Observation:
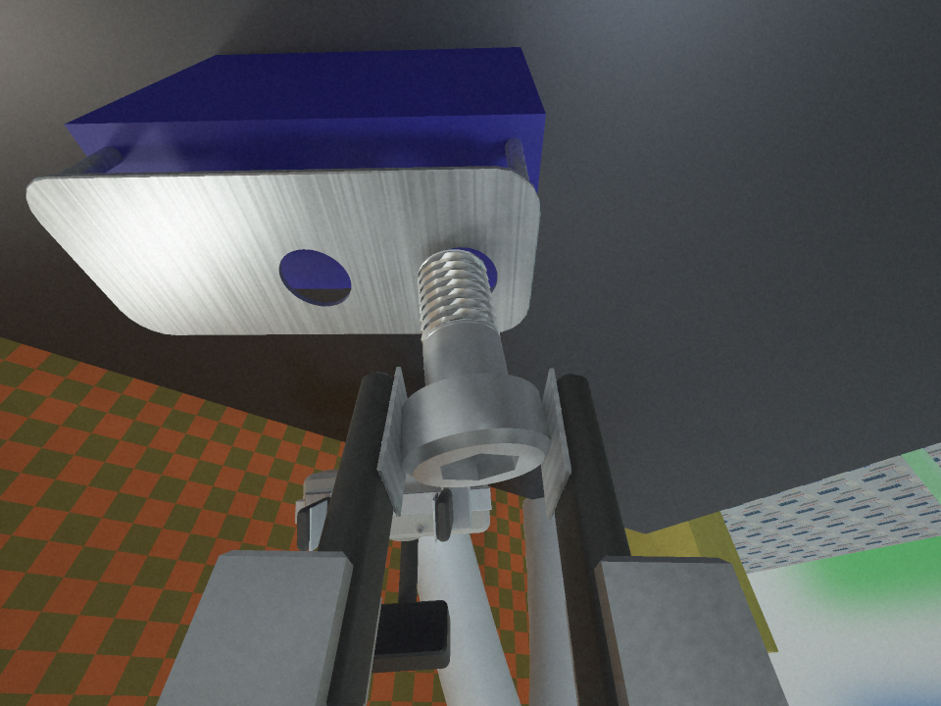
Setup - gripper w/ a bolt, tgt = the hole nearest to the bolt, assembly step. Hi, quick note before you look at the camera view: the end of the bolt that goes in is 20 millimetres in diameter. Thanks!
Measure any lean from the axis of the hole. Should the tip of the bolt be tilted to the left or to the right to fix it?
The tip should be tilted to the right.
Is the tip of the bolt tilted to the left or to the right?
The tip is tilted to the left.
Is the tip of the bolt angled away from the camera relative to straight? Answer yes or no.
no
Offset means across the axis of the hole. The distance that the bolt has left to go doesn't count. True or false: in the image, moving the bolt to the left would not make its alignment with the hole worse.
False
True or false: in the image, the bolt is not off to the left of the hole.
False
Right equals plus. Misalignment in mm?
-3.2 mm
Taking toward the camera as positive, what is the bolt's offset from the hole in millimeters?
3.2 mm
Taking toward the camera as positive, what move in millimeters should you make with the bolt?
-3.2 mm
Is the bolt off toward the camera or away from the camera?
toward the camera
